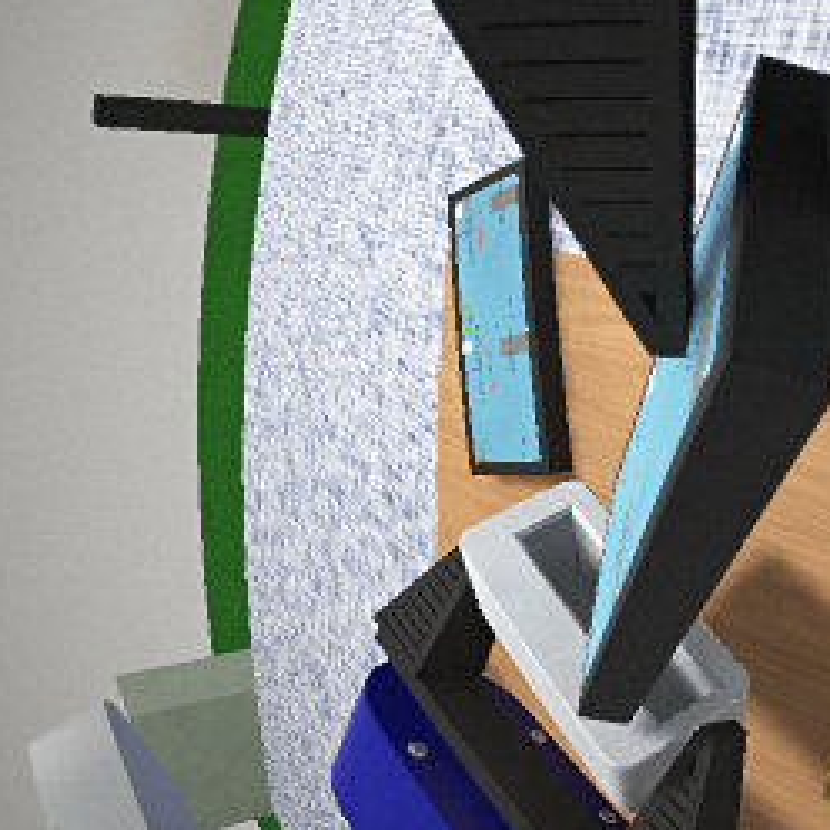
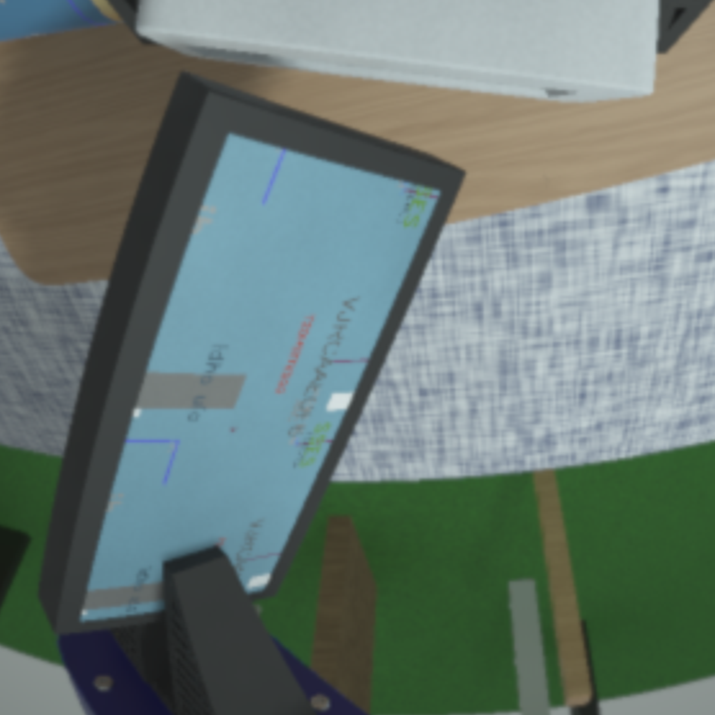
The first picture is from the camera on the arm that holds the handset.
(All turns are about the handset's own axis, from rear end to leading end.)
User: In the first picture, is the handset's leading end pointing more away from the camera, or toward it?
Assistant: away
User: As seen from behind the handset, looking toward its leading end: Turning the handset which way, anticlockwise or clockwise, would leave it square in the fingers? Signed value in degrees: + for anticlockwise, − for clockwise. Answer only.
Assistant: +2
